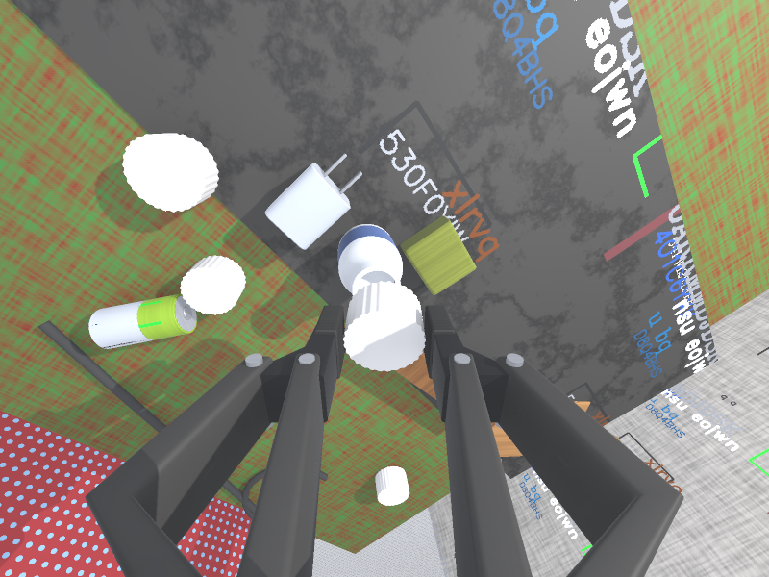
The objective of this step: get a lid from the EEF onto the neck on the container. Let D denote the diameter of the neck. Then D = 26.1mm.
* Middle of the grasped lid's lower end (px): (384, 312)
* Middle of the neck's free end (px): (376, 289)
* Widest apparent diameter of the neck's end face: 48 px
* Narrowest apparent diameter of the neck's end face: 42 px
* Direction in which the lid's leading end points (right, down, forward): [0.00, -0.55, 0.84]
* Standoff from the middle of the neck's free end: 26.7 mm
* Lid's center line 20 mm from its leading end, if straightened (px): (391, 338)
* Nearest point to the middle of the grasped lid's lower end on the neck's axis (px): (383, 316)
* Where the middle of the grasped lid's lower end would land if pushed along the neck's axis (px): (377, 285)

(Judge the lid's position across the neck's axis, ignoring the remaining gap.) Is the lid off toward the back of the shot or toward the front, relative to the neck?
Toward the front

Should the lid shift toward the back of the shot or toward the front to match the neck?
Toward the back

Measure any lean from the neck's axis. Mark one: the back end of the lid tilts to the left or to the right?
left

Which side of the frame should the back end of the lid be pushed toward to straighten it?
Right

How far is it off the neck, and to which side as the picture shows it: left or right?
0.9 mm to the right

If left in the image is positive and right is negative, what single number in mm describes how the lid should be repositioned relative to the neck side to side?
+0.9 mm
